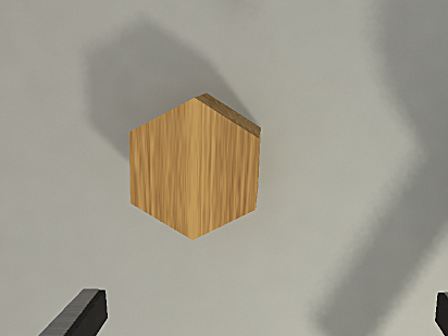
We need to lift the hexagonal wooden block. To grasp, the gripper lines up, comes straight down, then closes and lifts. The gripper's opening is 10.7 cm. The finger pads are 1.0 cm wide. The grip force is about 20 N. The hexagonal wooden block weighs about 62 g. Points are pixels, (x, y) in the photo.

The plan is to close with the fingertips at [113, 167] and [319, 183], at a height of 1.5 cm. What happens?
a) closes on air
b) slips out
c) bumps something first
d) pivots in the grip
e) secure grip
e
